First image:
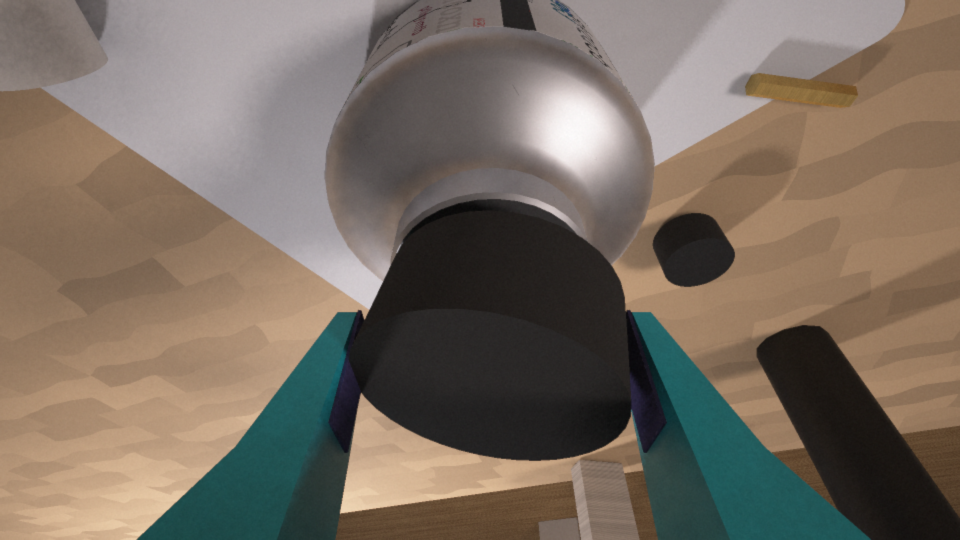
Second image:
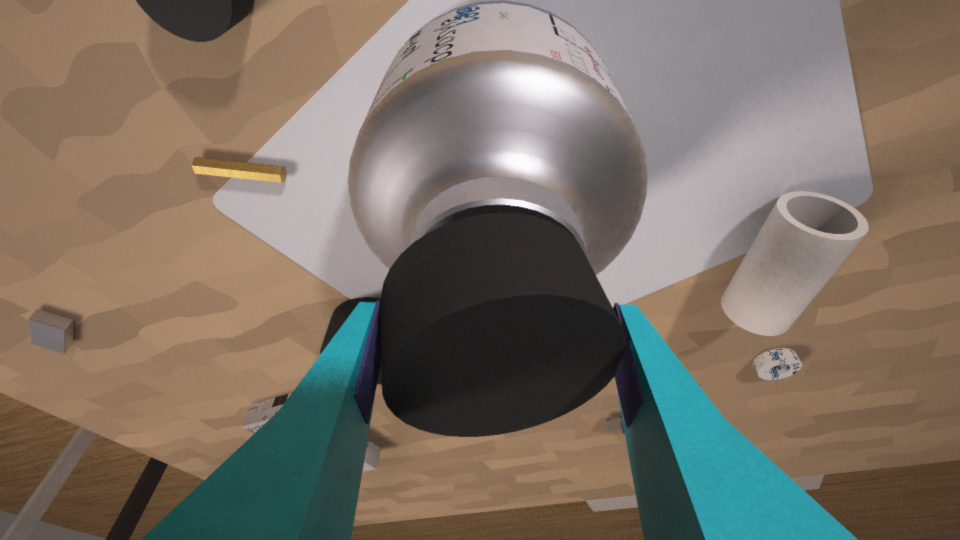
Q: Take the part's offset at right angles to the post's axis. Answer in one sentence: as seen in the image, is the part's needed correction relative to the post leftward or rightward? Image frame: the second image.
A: Its needed correction is rightward.

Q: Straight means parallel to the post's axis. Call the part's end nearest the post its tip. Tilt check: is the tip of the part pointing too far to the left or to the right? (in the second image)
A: left

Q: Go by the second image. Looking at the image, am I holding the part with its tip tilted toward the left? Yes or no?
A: Yes
